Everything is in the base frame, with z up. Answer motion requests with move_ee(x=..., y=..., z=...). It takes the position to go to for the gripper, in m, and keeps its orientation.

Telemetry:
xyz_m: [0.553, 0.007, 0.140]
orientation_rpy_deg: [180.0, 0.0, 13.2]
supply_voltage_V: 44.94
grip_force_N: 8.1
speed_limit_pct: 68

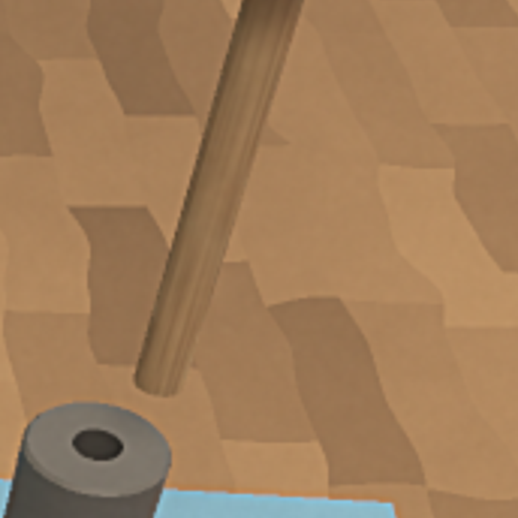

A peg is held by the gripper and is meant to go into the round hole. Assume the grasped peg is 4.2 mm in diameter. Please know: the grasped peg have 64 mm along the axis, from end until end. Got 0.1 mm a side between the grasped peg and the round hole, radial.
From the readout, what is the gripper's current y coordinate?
0.007 m
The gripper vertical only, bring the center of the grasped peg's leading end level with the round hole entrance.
move_ee(x=0.553, y=0.007, z=0.133)
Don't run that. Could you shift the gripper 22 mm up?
move_ee(x=0.553, y=0.007, z=0.162)
